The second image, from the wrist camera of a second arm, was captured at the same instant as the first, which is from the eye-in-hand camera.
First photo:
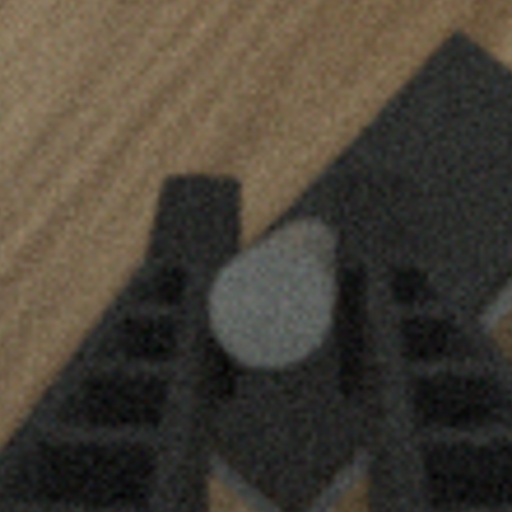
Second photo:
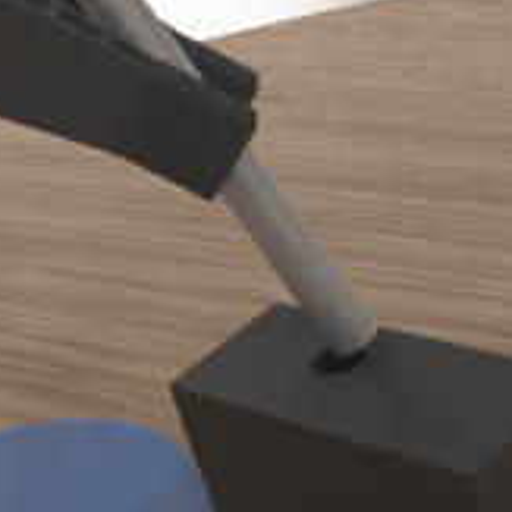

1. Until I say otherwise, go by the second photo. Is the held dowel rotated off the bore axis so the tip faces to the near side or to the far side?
near side

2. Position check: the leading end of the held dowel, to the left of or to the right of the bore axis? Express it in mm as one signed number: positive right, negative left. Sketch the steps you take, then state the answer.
Tip at (356,339), bore at (338,359)
Gap along the axis ≈ 1.7 mm
Pushed straight in, it lands at (358,346)
Its miss has a component of 22.2 px right
Scale that way ≈ 5.44 px/mm
Offset = 22.2 / 5.44 = 4.1 mm
=> +4.1

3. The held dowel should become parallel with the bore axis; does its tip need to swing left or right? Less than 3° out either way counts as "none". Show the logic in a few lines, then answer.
Tip at (356,339)
50 mm back along its center line: (200,122)
If it were straight, that would be at (289,90)
The difference has a component of 95.4 px left
At about 5.9 px/mm, that's 95.4 / 5.9 = 16.2 mm
Its rear end leans asin(16.2 / 50) = 19° that way, so its tip points right
=> left

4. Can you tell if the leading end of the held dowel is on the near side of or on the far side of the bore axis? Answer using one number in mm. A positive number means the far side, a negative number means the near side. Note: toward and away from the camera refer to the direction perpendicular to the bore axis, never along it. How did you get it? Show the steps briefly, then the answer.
The second photo: tip at (356,339), bore at (338,359)
The first photo: tip at (306,252), bore at (327,280)
Let g be the gap along the axis, d the offset away from the second photo's camera, and s the offset to the right in the second photo
s ≈ 4.1 mm
In the second photo it looks 2.8 mm out along the axis: 0.86 g + 0.51 d = 2.8
In the first photo it looks -3.5 mm across the axis (right is positive): -0.98 d - 0.21 s = -3.5
Solving: g = 1.7 mm, d = 2.7 mm
=> +2.7
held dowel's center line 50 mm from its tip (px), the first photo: (290,277)
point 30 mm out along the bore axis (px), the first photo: (335,217)
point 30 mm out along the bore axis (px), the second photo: (298,215)
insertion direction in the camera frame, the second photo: [0.23, 0.80, 0.55]
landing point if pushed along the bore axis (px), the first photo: (306,255)

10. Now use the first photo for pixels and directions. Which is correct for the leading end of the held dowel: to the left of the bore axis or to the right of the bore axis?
left
